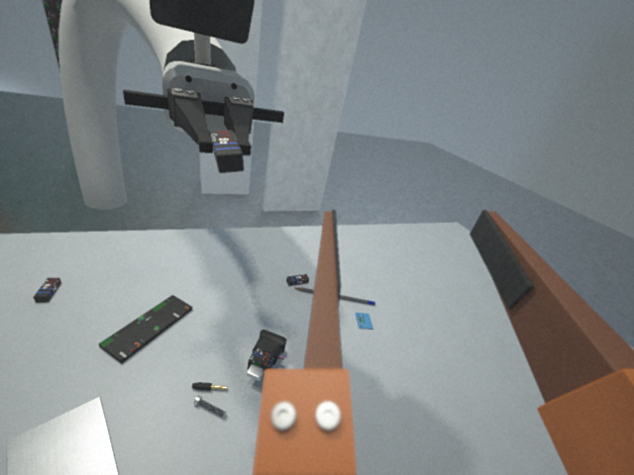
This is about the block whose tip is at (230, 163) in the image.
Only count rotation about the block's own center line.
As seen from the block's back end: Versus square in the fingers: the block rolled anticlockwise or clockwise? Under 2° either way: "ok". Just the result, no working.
Clockwise
